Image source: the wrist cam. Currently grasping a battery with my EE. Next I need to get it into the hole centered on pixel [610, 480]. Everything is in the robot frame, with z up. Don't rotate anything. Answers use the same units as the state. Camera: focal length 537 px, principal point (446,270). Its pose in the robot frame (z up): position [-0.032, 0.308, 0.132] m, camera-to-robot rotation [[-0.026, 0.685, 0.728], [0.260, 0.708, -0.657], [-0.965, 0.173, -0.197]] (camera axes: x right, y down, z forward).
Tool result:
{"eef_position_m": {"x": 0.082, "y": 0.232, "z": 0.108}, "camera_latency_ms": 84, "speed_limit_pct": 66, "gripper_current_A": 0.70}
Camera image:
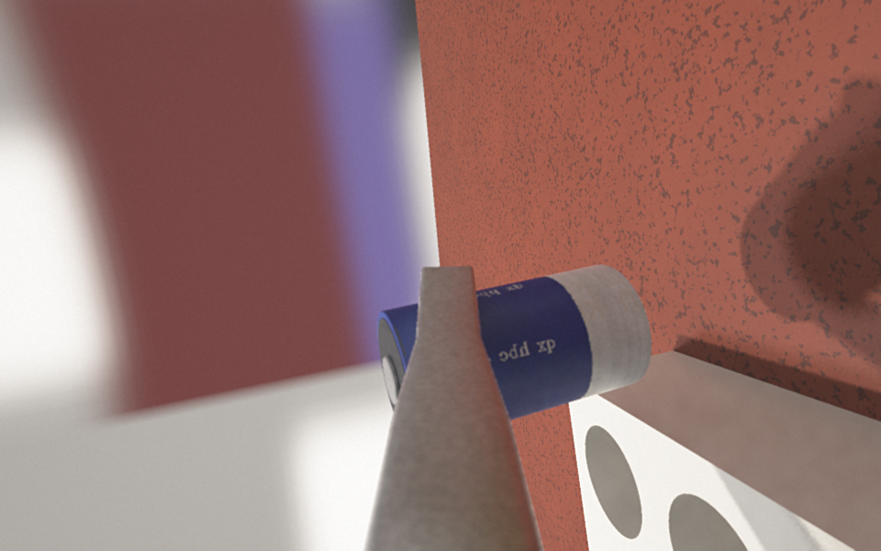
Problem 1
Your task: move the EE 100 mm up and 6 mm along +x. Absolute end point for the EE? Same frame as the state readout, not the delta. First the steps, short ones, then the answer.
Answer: Now at {"x": 0.082, "y": 0.232, "z": 0.108}
Move by {"x": 0.006, "y": 0.000, "z": 0.100}
x: 0.082 + 0.006 = 0.088
y: 0.232 + 0.000 = 0.232
z: 0.108 + 0.100 = 0.208
Answer: {"x": 0.088, "y": 0.232, "z": 0.208}

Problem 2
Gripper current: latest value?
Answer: 0.70 A

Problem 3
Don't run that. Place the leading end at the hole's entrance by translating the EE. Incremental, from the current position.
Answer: {"x": 0.056, "y": 0.022, "z": -0.004}
